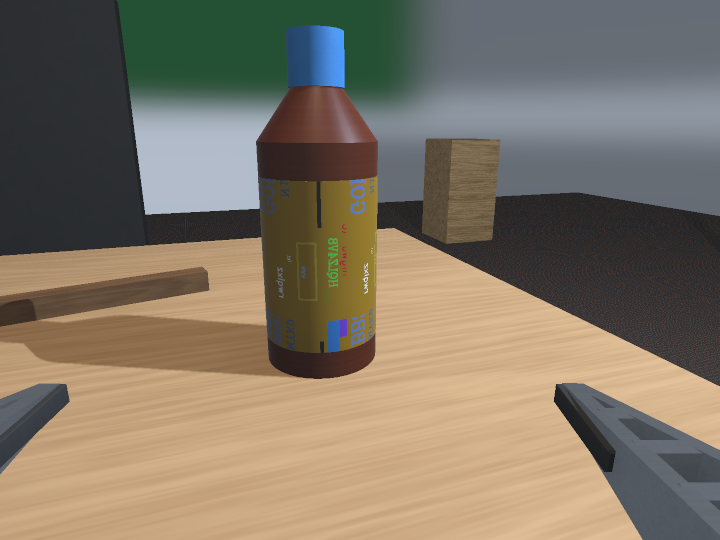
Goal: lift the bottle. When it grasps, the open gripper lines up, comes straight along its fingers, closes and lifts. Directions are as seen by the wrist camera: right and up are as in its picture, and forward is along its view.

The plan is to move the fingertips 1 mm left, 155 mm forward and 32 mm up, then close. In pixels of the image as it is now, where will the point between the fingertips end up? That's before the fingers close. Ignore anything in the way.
(339, 260)

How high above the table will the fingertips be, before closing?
56 mm

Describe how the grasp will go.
It's held firmly, and lifts cleanly.

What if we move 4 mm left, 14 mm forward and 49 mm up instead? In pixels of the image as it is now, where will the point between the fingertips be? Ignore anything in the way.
(303, 180)

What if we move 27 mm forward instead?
(322, 366)

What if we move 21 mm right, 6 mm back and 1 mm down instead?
(409, 402)

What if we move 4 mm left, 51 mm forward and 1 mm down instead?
(314, 356)

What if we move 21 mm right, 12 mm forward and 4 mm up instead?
(400, 363)

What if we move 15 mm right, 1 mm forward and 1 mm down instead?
(381, 394)

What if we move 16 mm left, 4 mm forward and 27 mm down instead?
(245, 505)
